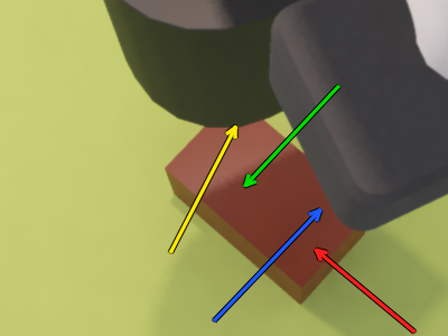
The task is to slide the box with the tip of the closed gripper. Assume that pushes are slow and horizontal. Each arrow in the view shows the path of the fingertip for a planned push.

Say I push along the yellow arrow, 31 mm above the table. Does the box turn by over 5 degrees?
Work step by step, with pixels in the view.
The push goes from [170, 251] to [235, 127].
In the view, it goes mostly up.
The center of mass is at [268, 202]. Projected to the push's height, it's at [267, 196].
The push's line passes left of the center of mass.
Pushing up, left of the center of mass, turns it clockwise.
Answer: Yes.
